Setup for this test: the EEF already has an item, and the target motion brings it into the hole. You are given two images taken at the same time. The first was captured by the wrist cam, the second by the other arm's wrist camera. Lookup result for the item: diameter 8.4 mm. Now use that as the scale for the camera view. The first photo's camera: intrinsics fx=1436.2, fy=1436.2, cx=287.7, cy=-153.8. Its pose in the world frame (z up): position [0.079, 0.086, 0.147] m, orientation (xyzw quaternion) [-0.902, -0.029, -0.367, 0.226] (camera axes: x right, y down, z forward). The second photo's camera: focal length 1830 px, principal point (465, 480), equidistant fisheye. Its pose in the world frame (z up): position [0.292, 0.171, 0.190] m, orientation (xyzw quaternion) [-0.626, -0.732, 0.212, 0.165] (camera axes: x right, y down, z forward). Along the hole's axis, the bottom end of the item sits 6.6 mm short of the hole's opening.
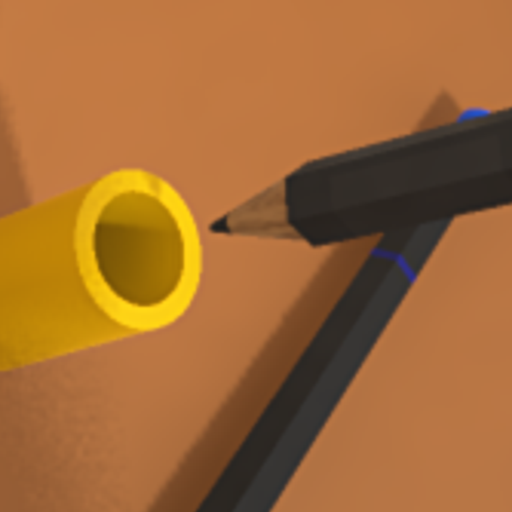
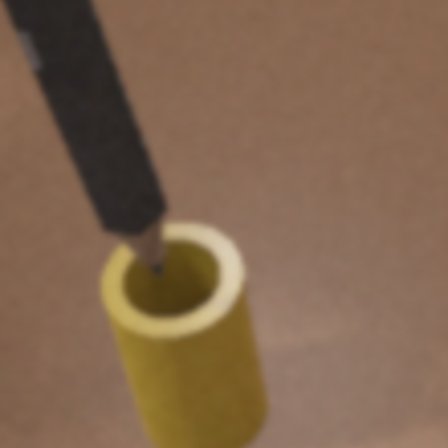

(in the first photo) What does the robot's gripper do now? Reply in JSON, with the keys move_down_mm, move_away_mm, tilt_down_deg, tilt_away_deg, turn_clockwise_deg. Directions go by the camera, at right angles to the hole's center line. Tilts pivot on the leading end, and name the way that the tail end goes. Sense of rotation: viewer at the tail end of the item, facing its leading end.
{"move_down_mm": -0.5, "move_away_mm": -4.3, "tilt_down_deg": -4, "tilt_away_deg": -5, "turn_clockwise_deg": 0}
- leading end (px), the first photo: (211, 228)
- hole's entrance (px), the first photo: (140, 247)
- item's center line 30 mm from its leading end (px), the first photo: (451, 169)
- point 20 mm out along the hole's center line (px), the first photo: (269, 203)
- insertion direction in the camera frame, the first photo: [-0.67, 0.39, 0.63]
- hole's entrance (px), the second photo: (171, 278)
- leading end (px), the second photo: (159, 272)
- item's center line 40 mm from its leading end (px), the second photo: (66, 44)
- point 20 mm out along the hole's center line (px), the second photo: (143, 163)
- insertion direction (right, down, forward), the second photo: [0.02, 0.52, 0.86]
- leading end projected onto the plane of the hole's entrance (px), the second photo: (168, 308)
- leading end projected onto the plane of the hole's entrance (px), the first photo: (171, 241)

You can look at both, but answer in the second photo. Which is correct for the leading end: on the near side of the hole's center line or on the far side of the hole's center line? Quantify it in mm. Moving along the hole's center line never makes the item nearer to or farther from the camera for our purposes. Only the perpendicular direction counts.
near side, 4 mm

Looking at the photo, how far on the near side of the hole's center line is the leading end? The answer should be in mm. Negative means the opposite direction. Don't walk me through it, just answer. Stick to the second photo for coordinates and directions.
4

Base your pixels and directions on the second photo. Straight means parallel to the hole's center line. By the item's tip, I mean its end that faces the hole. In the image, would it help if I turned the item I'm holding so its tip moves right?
No

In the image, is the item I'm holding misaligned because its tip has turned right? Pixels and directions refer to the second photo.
Yes
